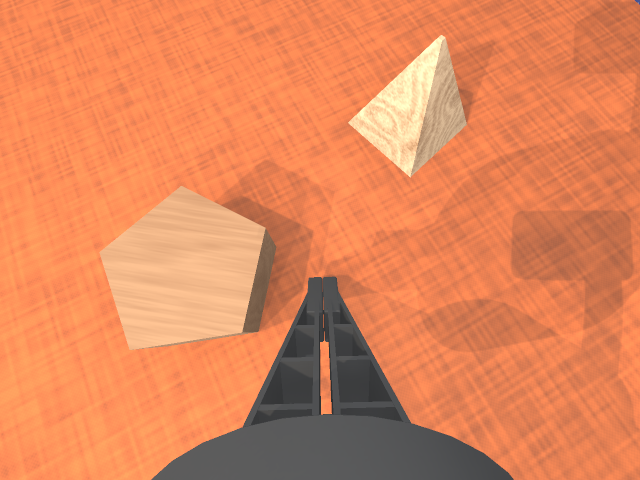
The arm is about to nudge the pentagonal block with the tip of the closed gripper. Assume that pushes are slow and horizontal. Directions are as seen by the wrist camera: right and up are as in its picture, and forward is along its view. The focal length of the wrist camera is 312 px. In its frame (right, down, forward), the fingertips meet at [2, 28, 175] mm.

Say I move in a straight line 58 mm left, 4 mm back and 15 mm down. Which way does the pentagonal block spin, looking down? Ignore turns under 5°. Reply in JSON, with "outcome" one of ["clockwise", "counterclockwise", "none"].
{"outcome": "clockwise"}

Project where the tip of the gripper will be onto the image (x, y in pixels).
[216, 319]

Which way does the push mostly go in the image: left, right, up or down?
left

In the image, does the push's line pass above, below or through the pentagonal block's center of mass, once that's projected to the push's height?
Below it

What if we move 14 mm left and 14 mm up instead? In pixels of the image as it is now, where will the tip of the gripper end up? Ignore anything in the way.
[297, 265]

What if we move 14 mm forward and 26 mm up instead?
[322, 242]

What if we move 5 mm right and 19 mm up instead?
[332, 256]

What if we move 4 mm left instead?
[316, 290]
